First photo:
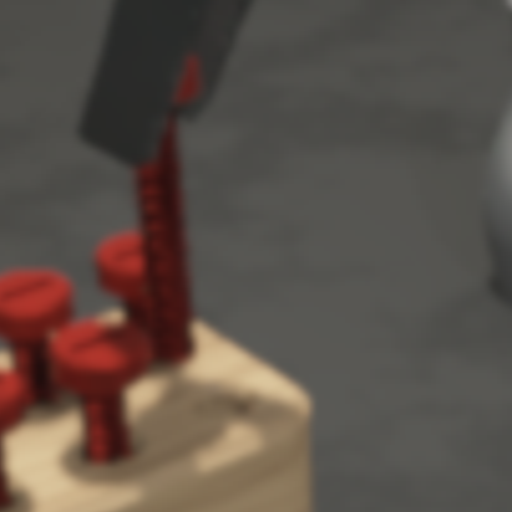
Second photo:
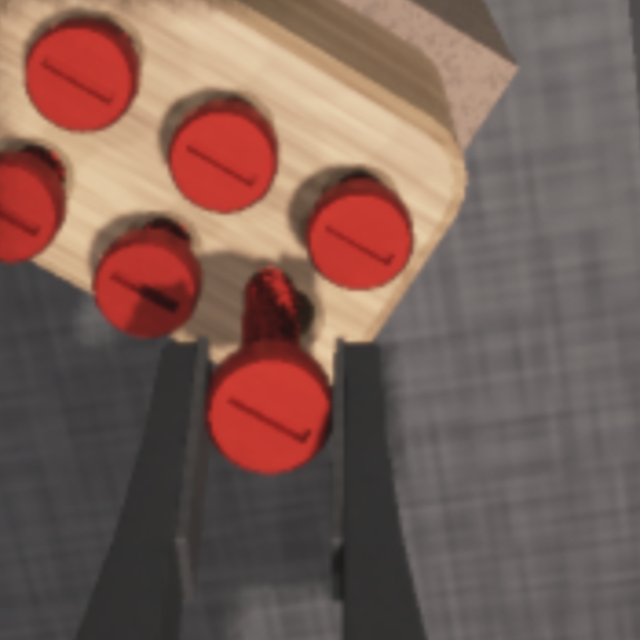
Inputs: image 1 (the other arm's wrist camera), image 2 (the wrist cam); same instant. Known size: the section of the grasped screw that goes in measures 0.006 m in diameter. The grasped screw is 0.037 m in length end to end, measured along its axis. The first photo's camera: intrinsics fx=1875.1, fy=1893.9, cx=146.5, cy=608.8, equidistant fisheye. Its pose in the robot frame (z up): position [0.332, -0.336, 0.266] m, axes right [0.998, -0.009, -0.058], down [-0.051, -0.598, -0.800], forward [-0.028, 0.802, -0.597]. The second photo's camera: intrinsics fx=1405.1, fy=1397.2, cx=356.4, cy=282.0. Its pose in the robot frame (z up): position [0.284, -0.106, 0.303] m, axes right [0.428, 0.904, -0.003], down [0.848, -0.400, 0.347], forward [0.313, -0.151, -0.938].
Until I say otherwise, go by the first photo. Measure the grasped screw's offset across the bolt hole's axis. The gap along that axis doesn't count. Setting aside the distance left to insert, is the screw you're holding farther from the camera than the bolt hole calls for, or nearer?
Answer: Farther
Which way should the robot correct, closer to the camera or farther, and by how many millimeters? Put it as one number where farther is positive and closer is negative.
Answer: -1 mm
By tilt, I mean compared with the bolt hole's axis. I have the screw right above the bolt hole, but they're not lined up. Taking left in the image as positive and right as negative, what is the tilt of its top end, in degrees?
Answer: 2°
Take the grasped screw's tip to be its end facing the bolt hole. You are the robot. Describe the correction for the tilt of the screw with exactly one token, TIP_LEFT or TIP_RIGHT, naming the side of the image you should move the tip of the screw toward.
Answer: TIP_LEFT
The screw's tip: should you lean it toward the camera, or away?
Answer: away
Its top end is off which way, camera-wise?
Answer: Away from the camera.
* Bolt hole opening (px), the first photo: (220, 399)
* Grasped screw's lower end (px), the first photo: (174, 356)
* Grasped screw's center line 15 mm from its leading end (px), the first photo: (163, 239)
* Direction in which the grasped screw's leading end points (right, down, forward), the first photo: [0.09, 0.84, 0.53]
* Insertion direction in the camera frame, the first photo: [0.06, 0.80, 0.60]
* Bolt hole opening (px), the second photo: (286, 317)
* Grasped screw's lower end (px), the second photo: (270, 292)
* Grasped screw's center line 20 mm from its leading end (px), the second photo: (270, 352)
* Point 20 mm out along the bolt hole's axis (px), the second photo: (276, 389)
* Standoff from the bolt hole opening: 6 mm
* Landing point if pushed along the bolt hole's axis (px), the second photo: (273, 275)
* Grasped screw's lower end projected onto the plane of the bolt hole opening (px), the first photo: (176, 397)
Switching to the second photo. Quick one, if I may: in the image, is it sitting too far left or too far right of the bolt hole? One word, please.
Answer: left
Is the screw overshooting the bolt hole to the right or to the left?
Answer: left
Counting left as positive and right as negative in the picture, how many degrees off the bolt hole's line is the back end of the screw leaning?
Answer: -3°
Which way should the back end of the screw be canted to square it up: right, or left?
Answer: It should be canted left.
